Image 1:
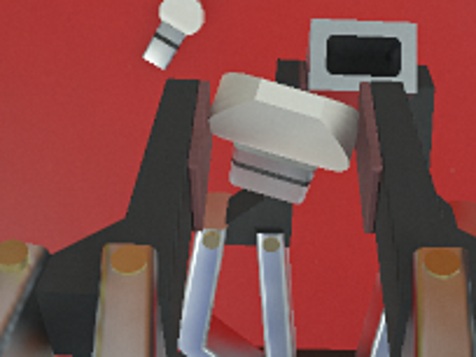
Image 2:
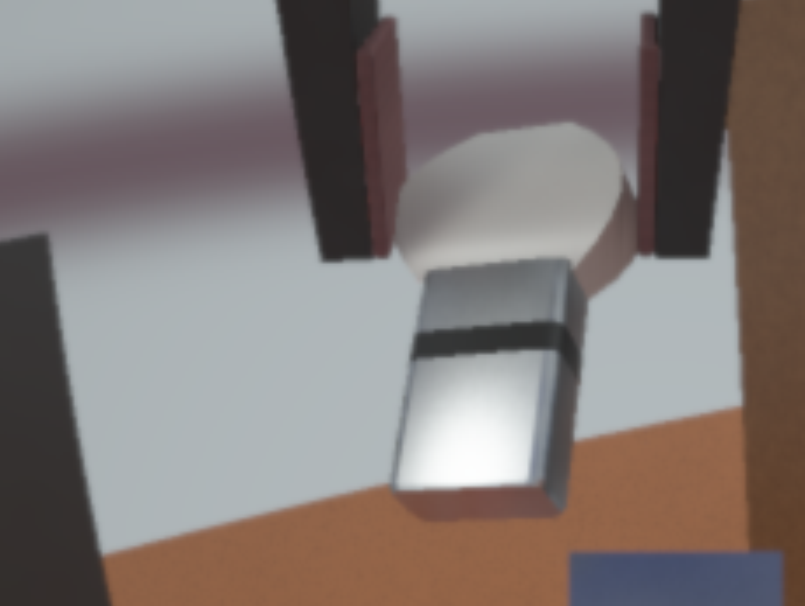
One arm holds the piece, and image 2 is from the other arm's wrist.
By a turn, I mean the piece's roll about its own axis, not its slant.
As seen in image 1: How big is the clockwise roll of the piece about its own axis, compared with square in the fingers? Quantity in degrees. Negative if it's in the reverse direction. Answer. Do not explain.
16
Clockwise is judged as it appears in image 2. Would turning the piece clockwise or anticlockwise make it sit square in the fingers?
clockwise
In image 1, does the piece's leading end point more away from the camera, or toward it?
away
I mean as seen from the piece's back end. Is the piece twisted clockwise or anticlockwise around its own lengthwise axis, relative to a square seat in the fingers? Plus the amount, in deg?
16 degrees clockwise
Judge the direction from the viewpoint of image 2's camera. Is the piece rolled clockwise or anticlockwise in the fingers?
anticlockwise
